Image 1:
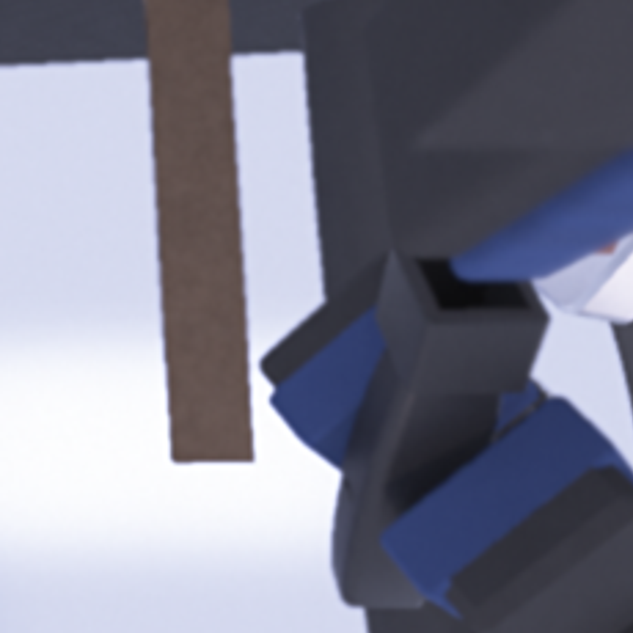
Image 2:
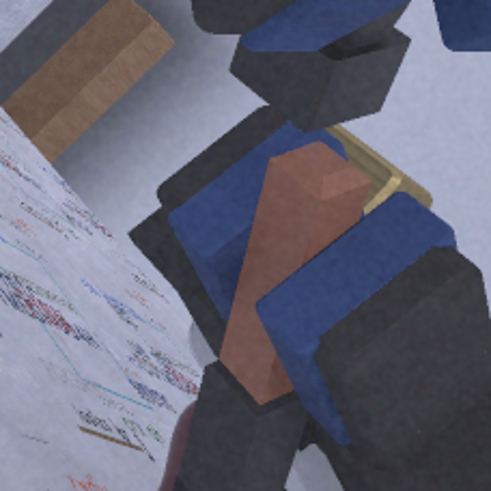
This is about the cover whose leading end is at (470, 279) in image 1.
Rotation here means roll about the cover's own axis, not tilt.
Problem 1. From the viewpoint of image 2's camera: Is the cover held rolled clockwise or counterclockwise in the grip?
counterclockwise
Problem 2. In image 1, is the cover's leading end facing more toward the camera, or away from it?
toward
